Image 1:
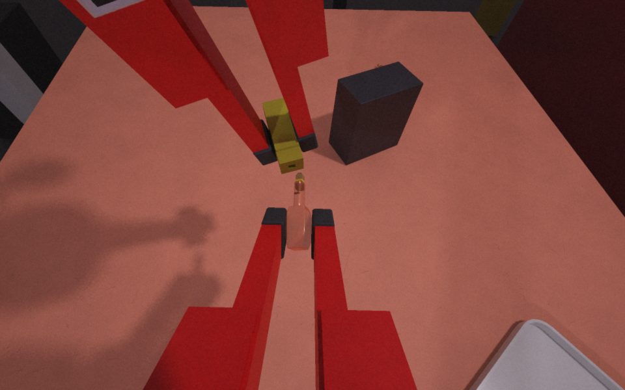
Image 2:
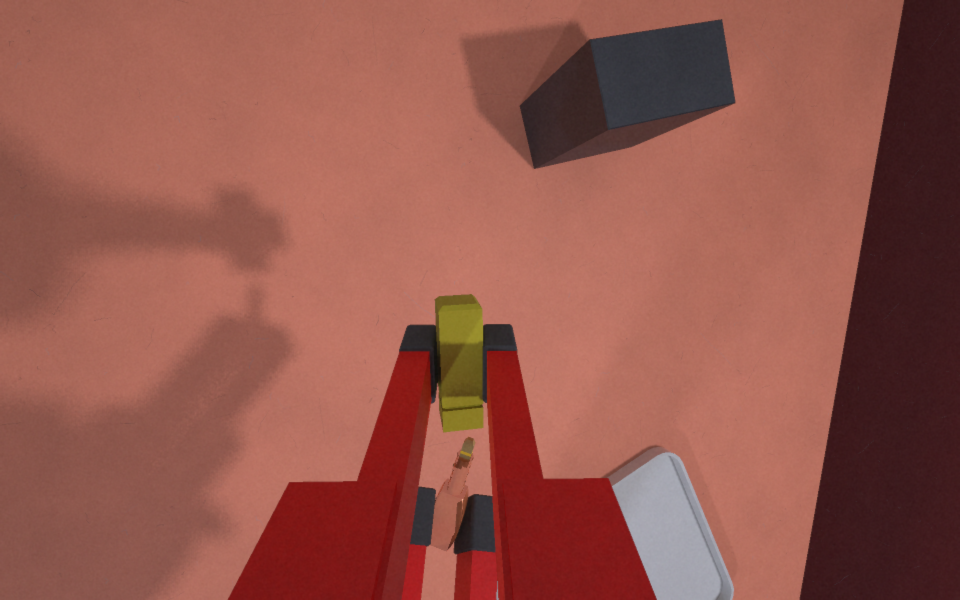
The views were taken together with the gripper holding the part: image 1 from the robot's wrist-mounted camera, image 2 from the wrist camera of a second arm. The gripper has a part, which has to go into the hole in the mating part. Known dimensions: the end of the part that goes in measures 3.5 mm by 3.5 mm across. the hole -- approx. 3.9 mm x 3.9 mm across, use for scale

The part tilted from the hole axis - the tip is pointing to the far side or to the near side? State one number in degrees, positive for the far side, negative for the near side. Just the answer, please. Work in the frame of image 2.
3
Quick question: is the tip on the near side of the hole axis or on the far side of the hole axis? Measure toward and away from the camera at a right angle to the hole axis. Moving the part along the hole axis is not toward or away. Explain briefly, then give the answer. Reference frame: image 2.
Image 2: tip at (470, 438), hole at (460, 419)
Image 1: tip at (300, 173), hole at (292, 166)
Let g be the gap along the axis, d the offset away from image 2's camera, and s the offset to the right in image 2
s ≈ 3.0 mm
In image 2 it looks 6.1 mm out along the axis: 0.85 g - 0.52 d + 0.01 s = 6.1
In image 1 it looks 4.6 mm out along the axis: 0.9 g + 0.43 d - 0.02 s = 4.6
Solving: g = 6.0 mm, d = -1.8 mm
So: Near side
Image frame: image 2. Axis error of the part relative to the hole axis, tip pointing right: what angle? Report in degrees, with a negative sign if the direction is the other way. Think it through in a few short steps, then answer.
Tip at (470, 438)
30 mm back along its center line: (446, 517)
If it were straight, that would be at (472, 515)
The difference has a component of 26.0 px left
At about 2.98 px/mm, that's 26.0 / 2.98 = 8.7 mm
Its tail end leans asin(8.7 / 30) = 17° that way, so its tip points right
So: 17
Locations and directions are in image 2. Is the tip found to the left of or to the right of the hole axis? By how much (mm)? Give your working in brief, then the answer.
Tip at (470, 438), hole at (460, 419)
Gap along the axis ≈ 6.0 mm
Pushed straight in, it lands at (470, 422)
Its miss has a component of 9.5 px right
Scale that way ≈ 3.16 px/mm
Offset = 9.5 / 3.16 = 3.0 mm
So: 3.0 mm right
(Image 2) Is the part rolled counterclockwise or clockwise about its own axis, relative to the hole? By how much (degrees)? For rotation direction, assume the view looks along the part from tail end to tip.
Can't tell exactly from this view: somewhere between 12 degrees counterclockwise and 51 degrees counterclockwise. I'd look again from closer, or from another side.
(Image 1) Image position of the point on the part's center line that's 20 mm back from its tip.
(299, 210)
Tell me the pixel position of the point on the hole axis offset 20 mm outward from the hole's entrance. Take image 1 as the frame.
(302, 200)
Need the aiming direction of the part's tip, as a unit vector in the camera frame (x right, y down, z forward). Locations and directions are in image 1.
[0.01, -0.93, 0.36]
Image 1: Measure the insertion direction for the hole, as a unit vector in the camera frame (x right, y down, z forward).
[-0.29, -0.90, 0.33]
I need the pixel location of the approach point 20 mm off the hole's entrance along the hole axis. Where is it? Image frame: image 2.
(462, 472)
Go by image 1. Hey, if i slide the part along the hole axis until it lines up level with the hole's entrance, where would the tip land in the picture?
(297, 163)
